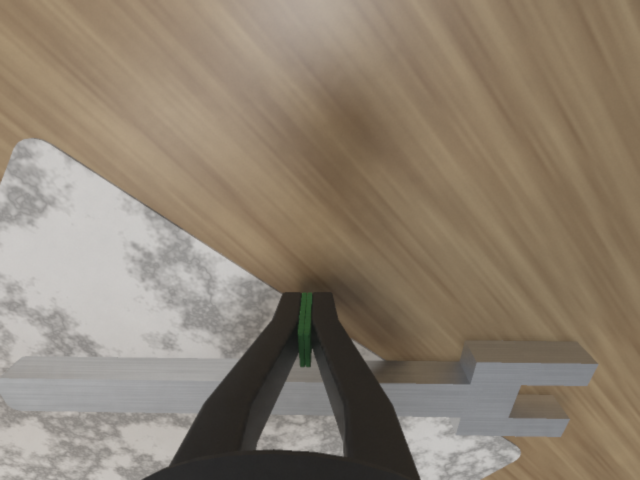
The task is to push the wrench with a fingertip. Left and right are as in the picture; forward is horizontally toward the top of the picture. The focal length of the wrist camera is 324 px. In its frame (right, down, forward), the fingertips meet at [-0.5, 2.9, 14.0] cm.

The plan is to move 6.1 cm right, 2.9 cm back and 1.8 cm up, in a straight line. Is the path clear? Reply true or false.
true
